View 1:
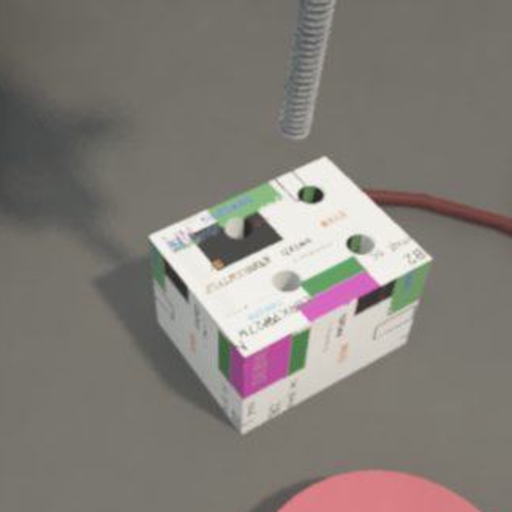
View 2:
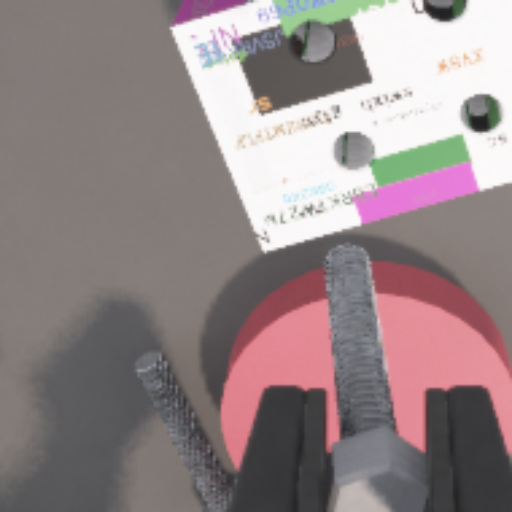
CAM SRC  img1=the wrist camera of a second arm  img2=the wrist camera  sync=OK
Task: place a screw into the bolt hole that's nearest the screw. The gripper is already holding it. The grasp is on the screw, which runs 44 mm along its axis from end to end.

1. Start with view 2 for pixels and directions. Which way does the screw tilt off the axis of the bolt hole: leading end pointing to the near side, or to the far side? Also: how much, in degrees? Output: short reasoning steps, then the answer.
If it were straight, the screw would be seen about 32° from end-on
It's seen about 31° from end-on
Its back end leans 32 - 31 = 1° to the near side, so its leading end points to the far side
Answer: 1° to the far side
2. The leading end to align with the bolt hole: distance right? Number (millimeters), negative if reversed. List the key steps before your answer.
Leading end at [347, 263], bolt hole at [353, 151]
Gap along the axis ≈ 38.3 mm
Pushed straight in, it lands at [352, 131]
Its miss has a component of 1.4 px left
Scale that way ≈ 6.37 px/mm
Offset = 1.4 / 6.37 = 0.2 mm
Answer: 0.2
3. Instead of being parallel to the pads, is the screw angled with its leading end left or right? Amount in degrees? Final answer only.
5° left
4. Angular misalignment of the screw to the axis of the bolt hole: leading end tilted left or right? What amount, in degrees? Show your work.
Leading end at [347, 263]
30 mm back along its center line: [366, 414]
If it were straight, that would be at [340, 420]
The difference has a component of 25.7 px right
At about 9.65 px/mm, that's 25.7 / 9.65 = 2.7 mm
Its back end leans asin(2.7 / 30) = 5° that way, so its leading end points left
Answer: 5° left
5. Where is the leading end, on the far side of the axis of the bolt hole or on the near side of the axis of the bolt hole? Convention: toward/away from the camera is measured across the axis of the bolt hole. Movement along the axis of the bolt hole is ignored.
Near side
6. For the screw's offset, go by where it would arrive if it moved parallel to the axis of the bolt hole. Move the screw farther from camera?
Yes
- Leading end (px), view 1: [293, 130]
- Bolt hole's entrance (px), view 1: [286, 279]
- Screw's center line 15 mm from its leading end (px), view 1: [307, 56]
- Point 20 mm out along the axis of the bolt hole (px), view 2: [350, 215]
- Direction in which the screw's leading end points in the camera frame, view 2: [-0.09, -0.34, 0.94]
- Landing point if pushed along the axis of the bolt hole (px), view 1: [281, 268]
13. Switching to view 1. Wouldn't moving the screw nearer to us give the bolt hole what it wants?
Yes
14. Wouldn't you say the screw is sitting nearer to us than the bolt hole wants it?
No
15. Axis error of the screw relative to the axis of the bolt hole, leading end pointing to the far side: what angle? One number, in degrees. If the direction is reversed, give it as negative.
-3
